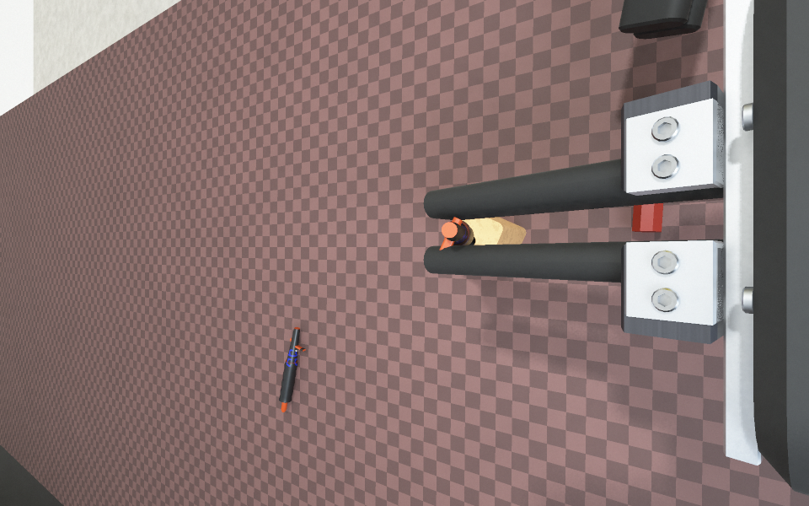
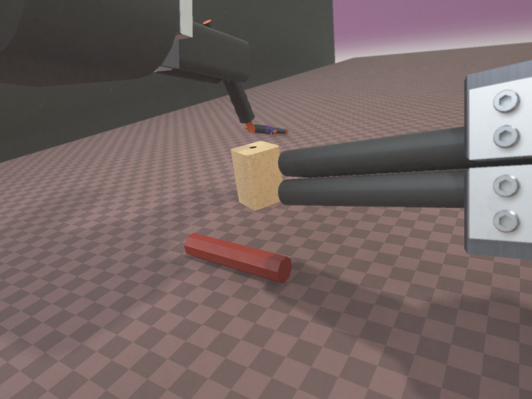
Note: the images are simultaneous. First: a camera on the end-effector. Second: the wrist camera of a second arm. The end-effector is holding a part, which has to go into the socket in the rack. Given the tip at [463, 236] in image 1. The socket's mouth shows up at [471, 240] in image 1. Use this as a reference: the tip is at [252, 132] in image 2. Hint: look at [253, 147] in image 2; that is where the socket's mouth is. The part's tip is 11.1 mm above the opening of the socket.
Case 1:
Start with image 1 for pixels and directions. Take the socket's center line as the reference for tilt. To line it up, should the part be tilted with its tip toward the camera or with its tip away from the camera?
Tilt it 22° with its tip toward the camera.
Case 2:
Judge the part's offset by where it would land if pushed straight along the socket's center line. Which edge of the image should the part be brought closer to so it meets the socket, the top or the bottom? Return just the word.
bottom
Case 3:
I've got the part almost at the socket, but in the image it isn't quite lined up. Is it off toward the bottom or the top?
top
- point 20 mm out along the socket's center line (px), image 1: [454, 239]
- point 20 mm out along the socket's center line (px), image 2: [249, 119]
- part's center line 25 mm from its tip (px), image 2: [239, 101]
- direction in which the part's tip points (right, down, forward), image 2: [0.32, 0.71, 0.63]
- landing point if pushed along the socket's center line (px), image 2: [255, 147]
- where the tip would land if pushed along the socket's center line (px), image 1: [472, 236]
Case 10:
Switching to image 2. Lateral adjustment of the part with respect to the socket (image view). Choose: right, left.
Left
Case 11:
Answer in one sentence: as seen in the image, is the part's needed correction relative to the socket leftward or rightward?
Its needed correction is leftward.
